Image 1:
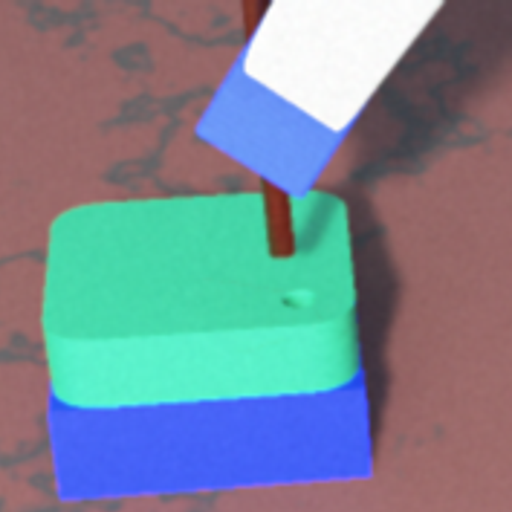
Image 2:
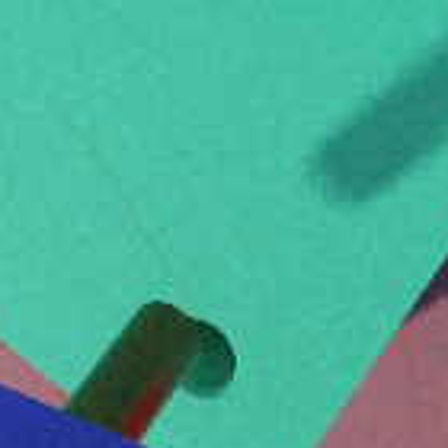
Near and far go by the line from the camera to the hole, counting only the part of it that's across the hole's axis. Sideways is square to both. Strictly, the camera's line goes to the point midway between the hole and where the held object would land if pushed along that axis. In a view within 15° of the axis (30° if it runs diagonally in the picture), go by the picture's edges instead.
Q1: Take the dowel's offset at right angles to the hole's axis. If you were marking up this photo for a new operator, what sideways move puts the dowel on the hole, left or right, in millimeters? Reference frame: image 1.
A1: Right, 2 mm
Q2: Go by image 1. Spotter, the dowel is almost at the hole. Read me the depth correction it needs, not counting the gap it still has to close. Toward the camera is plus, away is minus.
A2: +5 mm
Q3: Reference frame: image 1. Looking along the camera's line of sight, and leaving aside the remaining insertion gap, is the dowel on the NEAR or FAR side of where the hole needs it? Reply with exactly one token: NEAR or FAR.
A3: FAR
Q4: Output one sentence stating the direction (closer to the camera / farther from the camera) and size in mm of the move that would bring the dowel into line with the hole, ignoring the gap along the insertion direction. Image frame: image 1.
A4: Move it 5 mm closer to the camera.
